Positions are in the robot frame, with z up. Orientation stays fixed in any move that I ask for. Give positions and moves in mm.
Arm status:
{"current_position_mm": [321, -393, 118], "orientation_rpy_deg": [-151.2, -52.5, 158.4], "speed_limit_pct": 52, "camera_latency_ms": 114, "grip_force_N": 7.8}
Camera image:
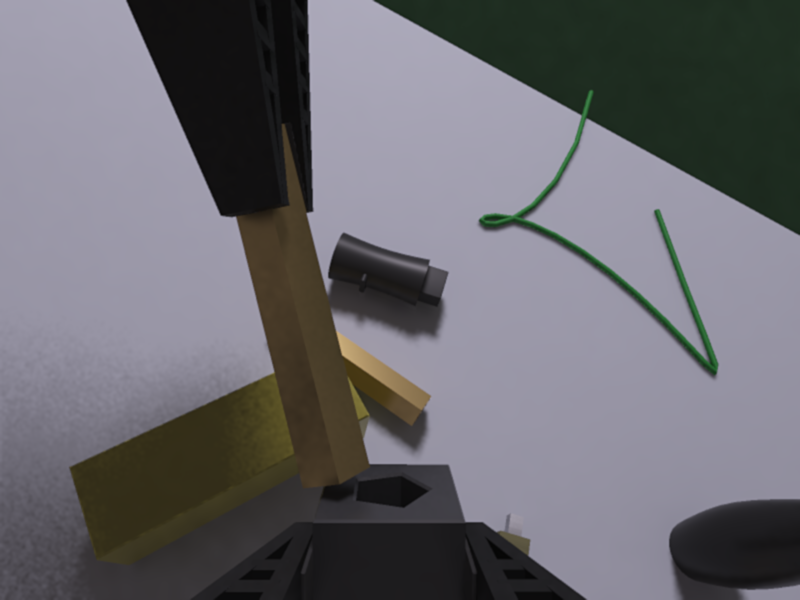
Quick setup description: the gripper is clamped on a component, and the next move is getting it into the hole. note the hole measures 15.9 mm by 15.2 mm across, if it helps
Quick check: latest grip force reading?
7.8 N
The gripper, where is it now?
[321, -393, 118]
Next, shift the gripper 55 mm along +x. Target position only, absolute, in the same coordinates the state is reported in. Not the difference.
[376, -393, 118]
